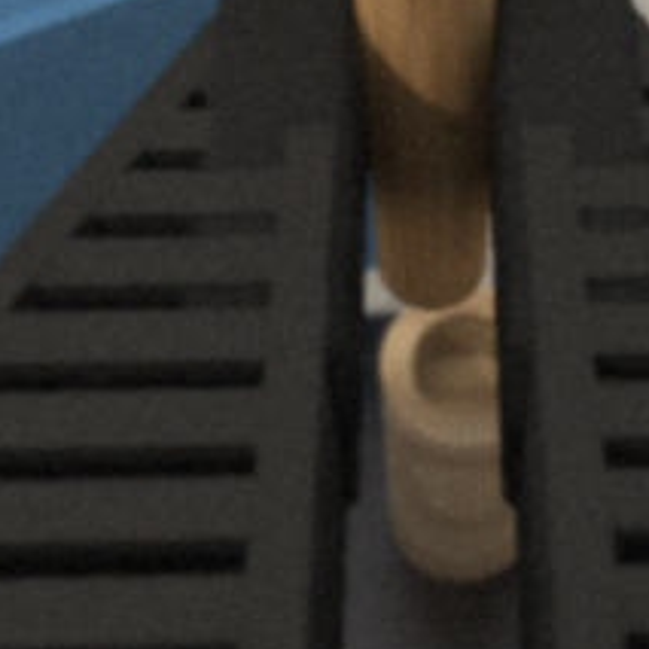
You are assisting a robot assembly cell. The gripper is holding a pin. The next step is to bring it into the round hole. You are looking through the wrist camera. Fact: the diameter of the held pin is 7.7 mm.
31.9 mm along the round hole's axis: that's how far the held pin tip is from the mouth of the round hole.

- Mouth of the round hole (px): (467, 362)
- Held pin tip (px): (432, 261)
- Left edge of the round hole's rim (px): (412, 361)
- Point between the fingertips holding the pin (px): (427, 25)
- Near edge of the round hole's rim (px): (466, 415)
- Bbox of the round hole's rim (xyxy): [412, 312, 522, 414]
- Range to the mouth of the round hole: 13.1 cm
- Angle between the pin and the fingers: 90°
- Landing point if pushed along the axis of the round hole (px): (433, 446)
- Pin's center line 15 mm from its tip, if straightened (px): (431, 138)
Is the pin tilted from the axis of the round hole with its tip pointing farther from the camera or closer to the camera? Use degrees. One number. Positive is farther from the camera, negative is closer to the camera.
0
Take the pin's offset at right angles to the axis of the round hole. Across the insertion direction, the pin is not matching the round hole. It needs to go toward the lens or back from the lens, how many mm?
Back from the lens, 8 mm.
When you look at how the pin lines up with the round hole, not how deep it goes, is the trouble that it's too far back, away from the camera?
No
